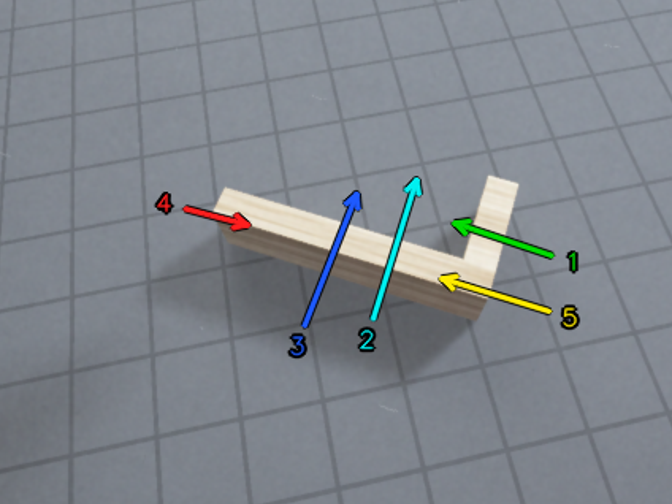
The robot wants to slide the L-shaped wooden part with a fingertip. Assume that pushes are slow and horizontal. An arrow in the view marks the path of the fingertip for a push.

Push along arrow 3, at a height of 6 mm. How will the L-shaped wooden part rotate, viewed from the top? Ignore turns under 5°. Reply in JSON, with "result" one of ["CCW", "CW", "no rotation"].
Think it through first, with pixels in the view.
The push goes from (304, 325) to (356, 194).
In the view, it goes mostly up.
The center of mass is at (386, 250). Projected to the push's height, it's at (386, 258).
The push's line passes left of the center of mass.
Pushing up, left of the center of mass, turns it clockwise.
Answer: {"result": "CW"}
